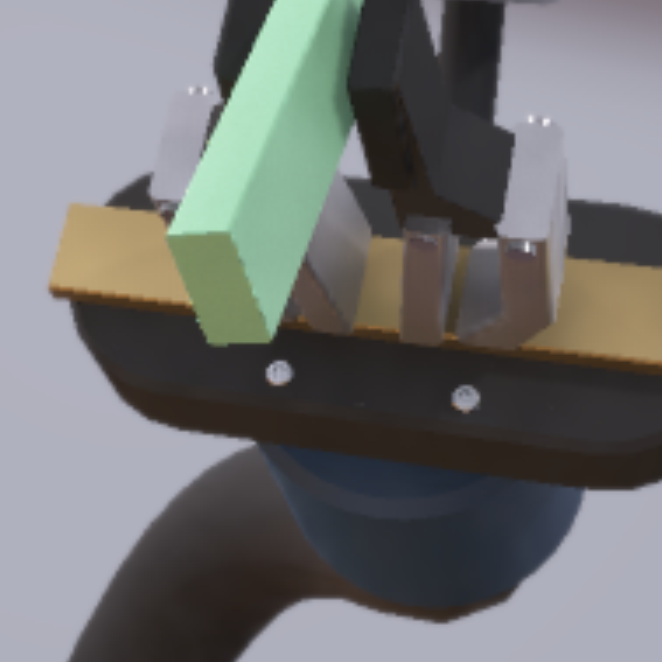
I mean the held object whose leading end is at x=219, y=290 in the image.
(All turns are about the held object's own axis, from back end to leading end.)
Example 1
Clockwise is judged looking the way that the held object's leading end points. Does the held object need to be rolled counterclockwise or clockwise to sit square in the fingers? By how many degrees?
counterclockwise, 13°
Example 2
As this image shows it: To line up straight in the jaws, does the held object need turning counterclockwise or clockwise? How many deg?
clockwise, 13°
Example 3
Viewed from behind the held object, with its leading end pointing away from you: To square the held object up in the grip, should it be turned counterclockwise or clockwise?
counterclockwise
